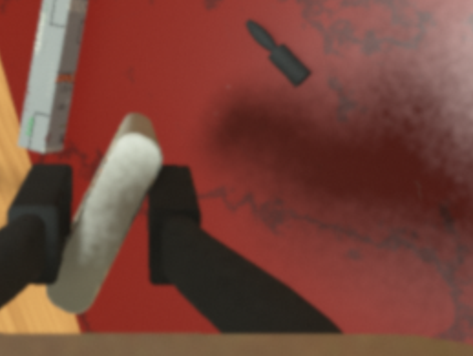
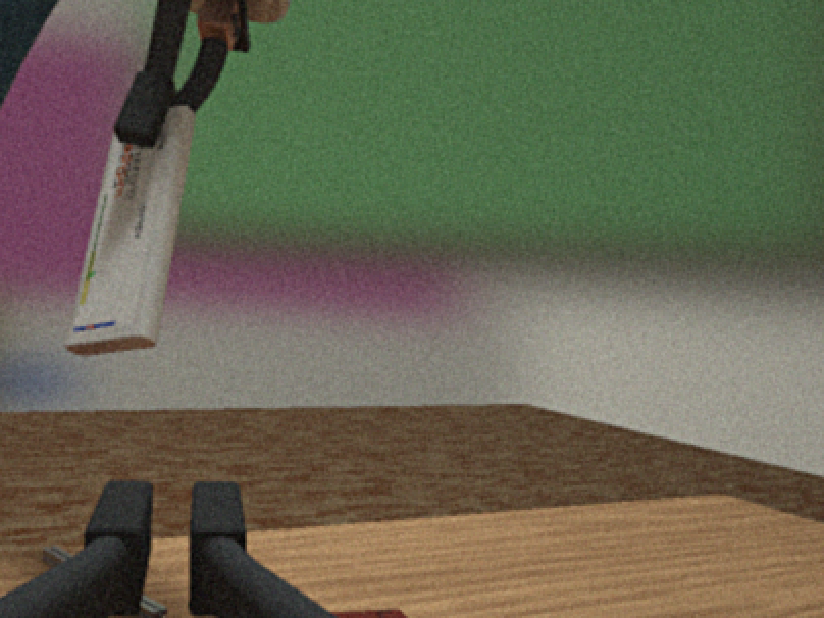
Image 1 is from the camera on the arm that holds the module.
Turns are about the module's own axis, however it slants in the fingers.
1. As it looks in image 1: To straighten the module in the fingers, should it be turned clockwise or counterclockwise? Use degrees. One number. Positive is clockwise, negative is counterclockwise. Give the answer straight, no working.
-27

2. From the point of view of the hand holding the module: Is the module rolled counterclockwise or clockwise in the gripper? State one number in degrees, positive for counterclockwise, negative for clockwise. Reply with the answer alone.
-27

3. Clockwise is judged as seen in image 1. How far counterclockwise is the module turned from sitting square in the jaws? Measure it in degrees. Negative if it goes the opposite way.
-27
